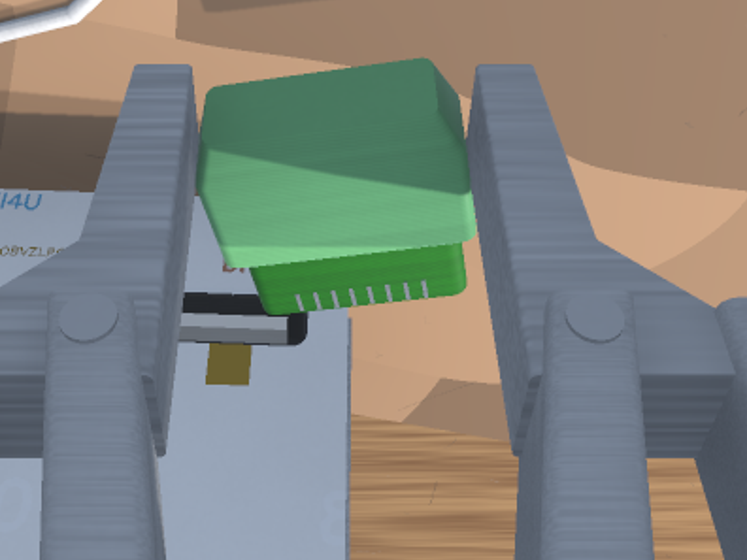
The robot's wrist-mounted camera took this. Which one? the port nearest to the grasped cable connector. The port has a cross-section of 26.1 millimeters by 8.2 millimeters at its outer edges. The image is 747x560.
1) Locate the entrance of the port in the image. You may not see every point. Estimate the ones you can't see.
(219, 318)
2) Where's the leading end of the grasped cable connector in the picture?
(363, 281)
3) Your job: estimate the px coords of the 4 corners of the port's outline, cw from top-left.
(137, 291), (306, 298), (304, 345), (129, 338)
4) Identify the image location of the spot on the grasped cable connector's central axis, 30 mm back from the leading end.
(321, 113)
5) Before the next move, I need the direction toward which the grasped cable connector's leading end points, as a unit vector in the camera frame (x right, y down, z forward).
[0.18, 0.70, 0.69]
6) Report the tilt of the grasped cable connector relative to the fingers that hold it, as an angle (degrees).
88°
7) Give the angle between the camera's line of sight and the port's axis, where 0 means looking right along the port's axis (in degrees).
33°
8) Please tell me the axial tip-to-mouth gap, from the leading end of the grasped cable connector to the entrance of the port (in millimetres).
28.3 mm
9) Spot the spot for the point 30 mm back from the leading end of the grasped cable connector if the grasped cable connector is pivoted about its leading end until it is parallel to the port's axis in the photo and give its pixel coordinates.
(378, 117)
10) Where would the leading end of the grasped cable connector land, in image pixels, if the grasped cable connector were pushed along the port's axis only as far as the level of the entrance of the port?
(353, 393)
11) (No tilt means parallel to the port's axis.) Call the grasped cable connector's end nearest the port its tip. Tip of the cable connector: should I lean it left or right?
Left.
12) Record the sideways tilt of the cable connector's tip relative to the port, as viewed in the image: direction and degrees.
Right, 11°
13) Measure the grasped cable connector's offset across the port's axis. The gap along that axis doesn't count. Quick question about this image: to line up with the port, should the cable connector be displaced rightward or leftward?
It should be displaced leftward.
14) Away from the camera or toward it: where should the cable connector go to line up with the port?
Away from it
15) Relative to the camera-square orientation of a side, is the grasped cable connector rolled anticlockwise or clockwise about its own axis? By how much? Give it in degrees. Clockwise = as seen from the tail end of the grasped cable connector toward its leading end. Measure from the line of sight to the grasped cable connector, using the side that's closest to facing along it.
Clockwise, 9°
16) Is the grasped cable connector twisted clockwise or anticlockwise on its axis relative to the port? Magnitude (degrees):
Anticlockwise, 2°
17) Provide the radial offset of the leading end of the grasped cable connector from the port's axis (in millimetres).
23.5 mm
